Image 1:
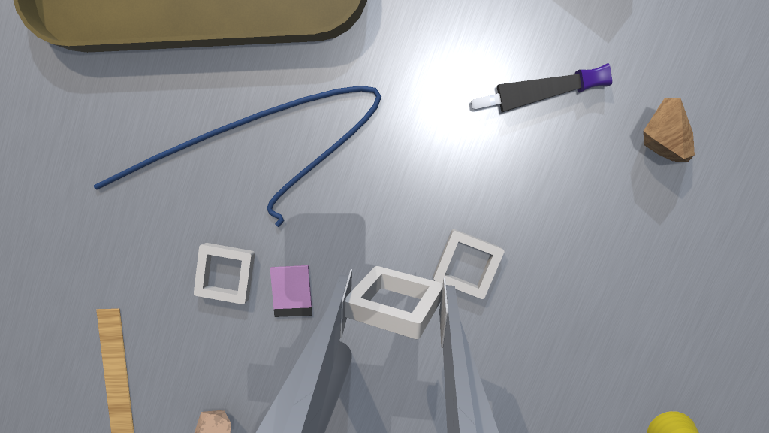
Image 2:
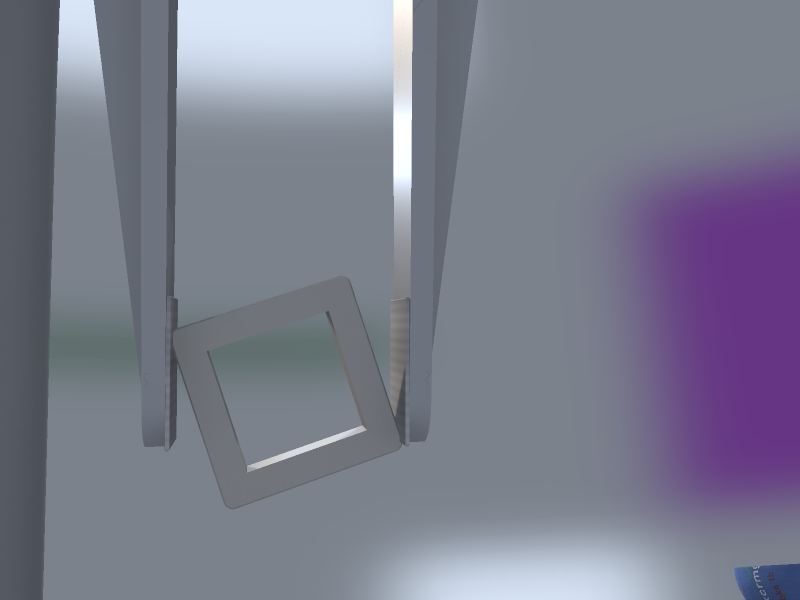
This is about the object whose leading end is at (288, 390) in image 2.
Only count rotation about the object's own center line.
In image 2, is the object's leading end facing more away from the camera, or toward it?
toward

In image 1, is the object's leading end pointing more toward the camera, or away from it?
away

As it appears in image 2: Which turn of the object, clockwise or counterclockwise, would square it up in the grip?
clockwise
